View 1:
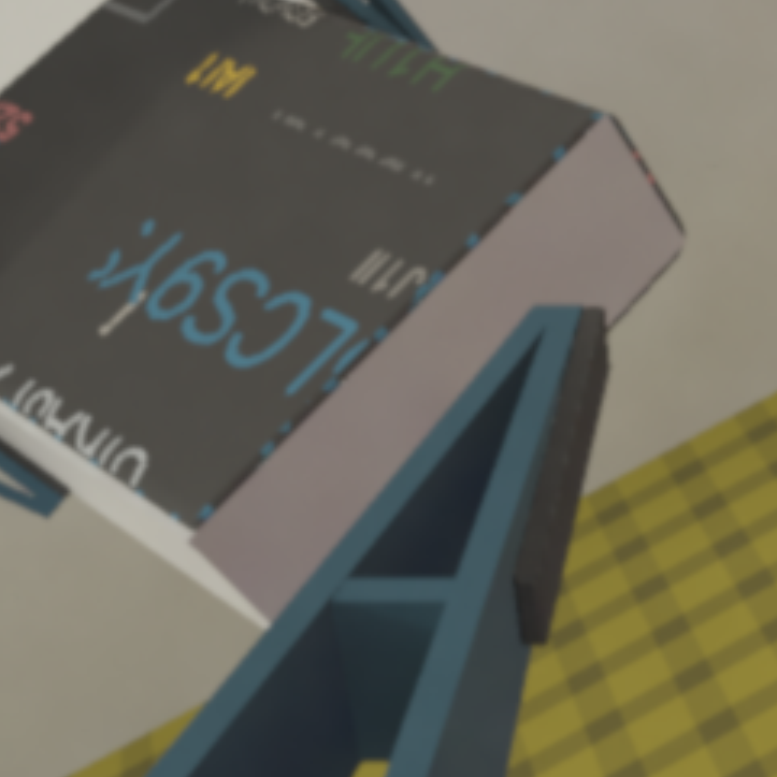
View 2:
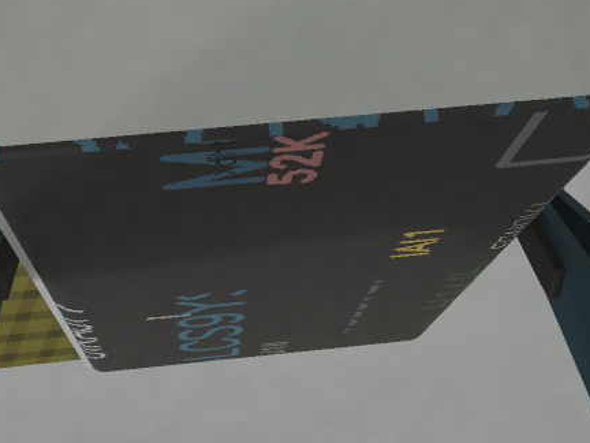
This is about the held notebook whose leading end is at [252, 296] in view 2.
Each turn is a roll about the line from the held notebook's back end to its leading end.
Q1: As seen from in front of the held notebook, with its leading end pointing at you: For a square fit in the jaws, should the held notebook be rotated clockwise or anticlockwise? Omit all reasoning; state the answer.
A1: Anticlockwise
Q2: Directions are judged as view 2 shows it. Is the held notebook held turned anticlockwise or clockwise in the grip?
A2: Anticlockwise
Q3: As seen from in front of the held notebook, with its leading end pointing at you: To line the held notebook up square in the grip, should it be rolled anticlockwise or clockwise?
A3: Anticlockwise
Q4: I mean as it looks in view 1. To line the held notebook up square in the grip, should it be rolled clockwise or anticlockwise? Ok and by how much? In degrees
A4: 6 degrees anticlockwise
